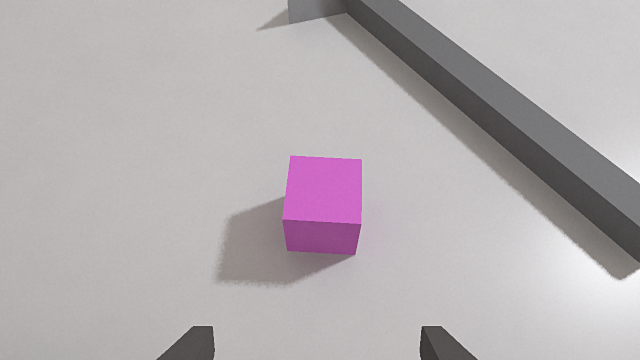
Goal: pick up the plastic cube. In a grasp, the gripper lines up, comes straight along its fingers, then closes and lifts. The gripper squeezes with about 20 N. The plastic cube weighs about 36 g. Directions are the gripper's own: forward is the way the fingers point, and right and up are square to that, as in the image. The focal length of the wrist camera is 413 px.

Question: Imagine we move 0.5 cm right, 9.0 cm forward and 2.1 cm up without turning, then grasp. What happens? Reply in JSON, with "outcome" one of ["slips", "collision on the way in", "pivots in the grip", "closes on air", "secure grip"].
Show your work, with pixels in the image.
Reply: Open fingertips: (261, 190) and (391, 191)
Their height above the table: 0.8 cm
Way in: clear.
The fingers overlap it by 4.1 cm from their tips.
Width at the pads: 3.4 cm
Once gripped, the pads press on it head-on.
Weight: about 36 g
Center of mass: (323, 206)
The pads can hold that.
Answer: {"outcome": "secure grip"}
